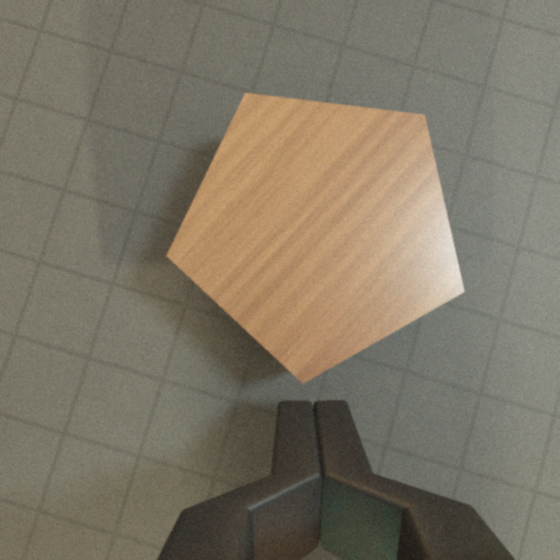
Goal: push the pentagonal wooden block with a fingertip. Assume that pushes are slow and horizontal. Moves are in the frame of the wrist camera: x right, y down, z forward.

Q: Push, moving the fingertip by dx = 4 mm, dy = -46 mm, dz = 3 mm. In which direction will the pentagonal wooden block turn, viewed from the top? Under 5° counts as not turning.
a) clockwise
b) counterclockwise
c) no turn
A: c

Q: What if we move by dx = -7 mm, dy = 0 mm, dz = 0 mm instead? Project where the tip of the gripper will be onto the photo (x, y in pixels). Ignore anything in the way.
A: (284, 435)

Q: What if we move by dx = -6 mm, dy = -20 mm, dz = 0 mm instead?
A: (290, 362)

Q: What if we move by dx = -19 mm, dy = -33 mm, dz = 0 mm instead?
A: (243, 314)

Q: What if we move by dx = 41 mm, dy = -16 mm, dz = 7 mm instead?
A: (455, 371)
